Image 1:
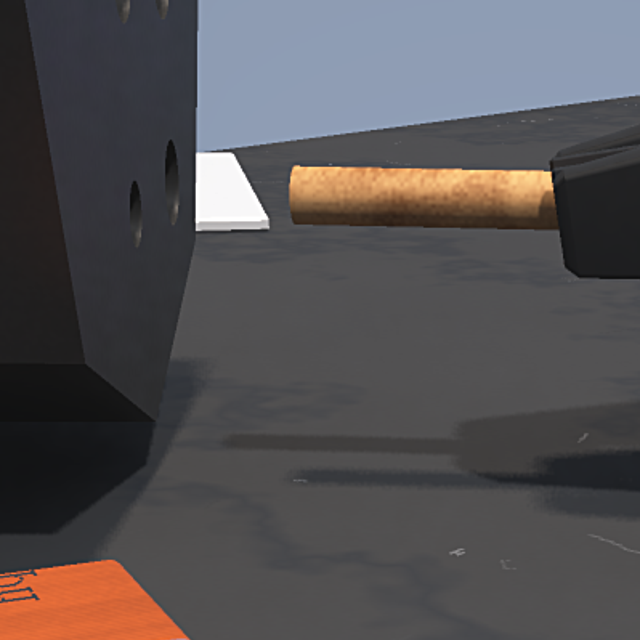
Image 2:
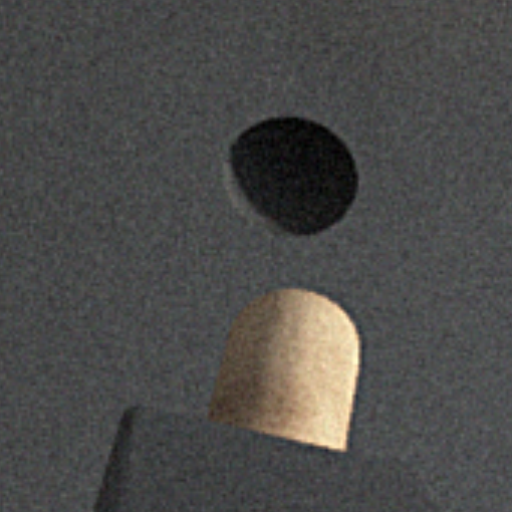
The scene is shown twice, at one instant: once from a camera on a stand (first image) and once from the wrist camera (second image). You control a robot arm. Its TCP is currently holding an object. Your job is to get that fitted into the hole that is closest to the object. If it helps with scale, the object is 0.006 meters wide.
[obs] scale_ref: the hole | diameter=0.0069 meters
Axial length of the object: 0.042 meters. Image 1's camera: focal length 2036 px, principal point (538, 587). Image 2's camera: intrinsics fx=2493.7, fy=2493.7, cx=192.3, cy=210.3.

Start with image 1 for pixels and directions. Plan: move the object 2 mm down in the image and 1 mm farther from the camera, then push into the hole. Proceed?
Not yet. Swing the object's rear end 5.0 degrees farther from the camera, pivoting on its tip. Then make that move, and guide it straight in.
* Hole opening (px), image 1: (135, 214)
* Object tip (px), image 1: (295, 195)
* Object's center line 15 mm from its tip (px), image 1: (438, 198)
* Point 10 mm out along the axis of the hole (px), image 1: (231, 214)
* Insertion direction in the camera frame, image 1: [-1.00, 0.00, -0.01]
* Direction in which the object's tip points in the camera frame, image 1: [-1.00, -0.03, 0.07]
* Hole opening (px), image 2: (290, 177)
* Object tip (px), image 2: (293, 349)
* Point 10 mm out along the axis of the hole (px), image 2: (266, 270)
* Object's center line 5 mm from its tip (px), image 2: (282, 399)
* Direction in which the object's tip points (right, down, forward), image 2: [0.13, -0.38, 0.92]
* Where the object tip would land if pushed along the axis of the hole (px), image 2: (330, 184)
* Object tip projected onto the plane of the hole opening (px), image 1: (134, 194)
